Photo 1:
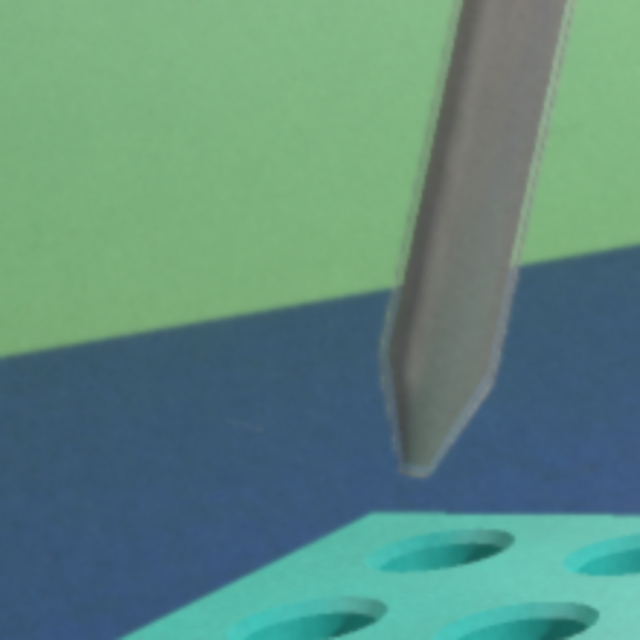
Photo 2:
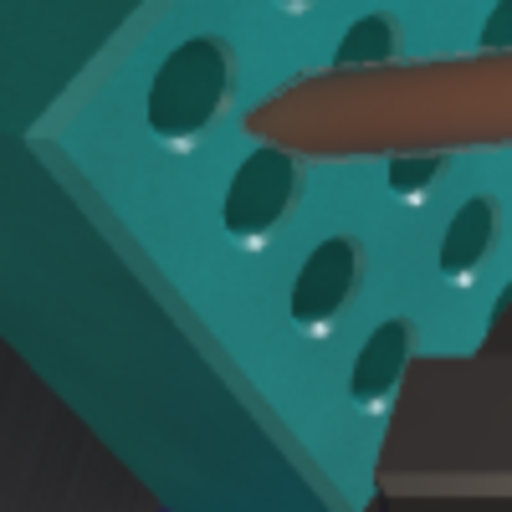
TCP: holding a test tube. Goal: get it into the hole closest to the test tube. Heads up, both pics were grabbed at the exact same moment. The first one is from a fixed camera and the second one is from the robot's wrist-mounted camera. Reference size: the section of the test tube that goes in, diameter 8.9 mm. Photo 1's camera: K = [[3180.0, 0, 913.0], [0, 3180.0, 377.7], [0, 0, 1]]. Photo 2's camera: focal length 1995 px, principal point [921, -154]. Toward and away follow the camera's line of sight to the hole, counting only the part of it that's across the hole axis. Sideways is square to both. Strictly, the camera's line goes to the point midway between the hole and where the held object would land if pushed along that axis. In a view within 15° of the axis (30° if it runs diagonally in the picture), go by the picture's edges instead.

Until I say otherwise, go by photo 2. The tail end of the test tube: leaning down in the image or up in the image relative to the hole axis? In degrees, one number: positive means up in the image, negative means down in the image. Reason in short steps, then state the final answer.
Tip at [246, 123]
20 mm back along its center line: [414, 106]
If it were straight, that would be at [413, 185]
The difference has a component of 73.6 px up in the image
At about 11.35 px/mm, that's 73.6 / 11.35 = 6.5 mm
Its tail end leans asin(6.5 / 20) = 19° that way, so its tip points down in the image
Answer: 19
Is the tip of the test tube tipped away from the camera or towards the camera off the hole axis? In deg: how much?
Away, 8 degrees
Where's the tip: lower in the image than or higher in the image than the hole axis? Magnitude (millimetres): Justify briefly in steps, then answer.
Tip at [246, 123], hole at [194, 92]
Gap along the axis ≈ 6.4 mm
Pushed straight in, it lands at [196, 104]
Its miss has a component of 10.2 px down in the image
Scale that way ≈ 10.78 px/mm
Offset = 10.2 / 10.78 = 0.9 mm
Answer: Lower, 0.9 mm
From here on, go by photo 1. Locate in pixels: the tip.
[413, 474]
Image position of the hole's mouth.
[440, 550]
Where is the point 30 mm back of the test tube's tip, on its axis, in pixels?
[495, 89]
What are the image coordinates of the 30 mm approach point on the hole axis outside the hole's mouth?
[382, 167]
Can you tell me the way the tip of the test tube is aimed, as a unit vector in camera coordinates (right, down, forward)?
[-0.22, 0.97, 0.08]
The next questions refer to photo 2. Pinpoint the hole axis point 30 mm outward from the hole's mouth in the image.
[443, 184]
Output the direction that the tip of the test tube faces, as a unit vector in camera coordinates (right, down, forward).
[-0.90, 0.13, 0.42]
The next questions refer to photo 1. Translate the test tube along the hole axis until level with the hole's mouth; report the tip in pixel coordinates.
[425, 554]
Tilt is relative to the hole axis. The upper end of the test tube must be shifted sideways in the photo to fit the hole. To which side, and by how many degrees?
Left, 20°
